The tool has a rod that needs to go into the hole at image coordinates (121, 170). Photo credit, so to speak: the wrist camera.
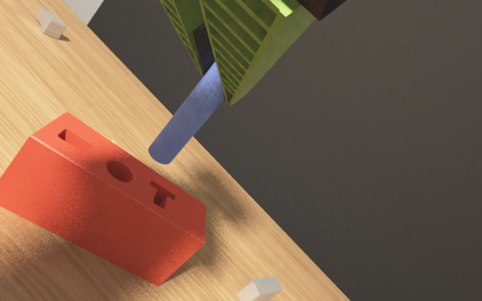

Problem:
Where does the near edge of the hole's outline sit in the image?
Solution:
[115, 176]
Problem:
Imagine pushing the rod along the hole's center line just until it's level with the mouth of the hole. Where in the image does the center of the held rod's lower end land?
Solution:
[137, 179]
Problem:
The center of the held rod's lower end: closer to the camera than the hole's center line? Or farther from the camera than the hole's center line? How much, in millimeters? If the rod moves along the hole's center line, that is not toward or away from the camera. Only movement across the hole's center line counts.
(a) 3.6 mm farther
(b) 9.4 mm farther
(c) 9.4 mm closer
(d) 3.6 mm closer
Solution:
a
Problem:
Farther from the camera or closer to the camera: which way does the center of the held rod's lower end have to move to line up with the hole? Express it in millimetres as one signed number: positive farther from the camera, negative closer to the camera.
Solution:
-3.6
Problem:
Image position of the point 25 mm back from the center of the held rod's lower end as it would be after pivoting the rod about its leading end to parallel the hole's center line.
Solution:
[184, 127]
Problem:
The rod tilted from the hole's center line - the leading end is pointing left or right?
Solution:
Right
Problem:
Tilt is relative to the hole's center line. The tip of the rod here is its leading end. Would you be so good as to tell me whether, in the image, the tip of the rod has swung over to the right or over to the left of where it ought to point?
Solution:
It has swung 3° over to the right.
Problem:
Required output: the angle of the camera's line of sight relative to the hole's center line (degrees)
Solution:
56
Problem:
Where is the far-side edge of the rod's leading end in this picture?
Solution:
[164, 148]
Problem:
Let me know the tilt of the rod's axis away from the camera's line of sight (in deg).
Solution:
55
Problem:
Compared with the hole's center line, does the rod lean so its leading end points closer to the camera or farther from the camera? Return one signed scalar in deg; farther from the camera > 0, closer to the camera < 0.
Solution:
8
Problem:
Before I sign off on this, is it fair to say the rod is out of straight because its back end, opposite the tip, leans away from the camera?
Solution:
No
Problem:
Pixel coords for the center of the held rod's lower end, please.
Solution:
[160, 154]
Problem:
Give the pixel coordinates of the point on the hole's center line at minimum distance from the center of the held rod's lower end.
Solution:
[143, 144]
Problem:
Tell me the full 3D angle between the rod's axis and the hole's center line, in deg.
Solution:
8
